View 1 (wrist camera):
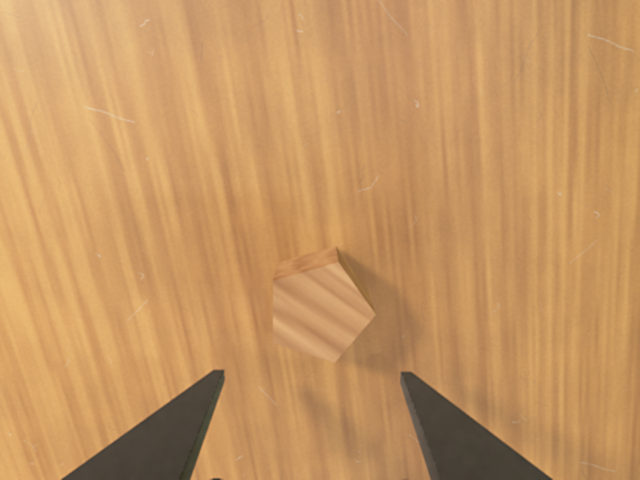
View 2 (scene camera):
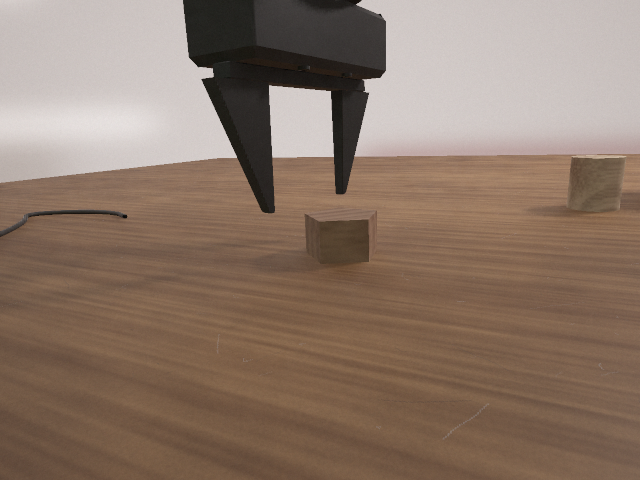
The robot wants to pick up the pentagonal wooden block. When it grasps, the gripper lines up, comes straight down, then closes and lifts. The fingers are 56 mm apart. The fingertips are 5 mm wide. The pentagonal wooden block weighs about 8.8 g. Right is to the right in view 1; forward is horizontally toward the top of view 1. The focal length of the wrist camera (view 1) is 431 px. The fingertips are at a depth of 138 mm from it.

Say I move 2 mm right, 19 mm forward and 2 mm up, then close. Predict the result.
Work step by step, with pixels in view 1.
Open fingertips: (226, 323) and (411, 326)
Their height above the table: 25 mm
Way in: clear.
Between the pads: nothing. They close 6 mm short of it.
Answer: The fingers miss it, and close on air.
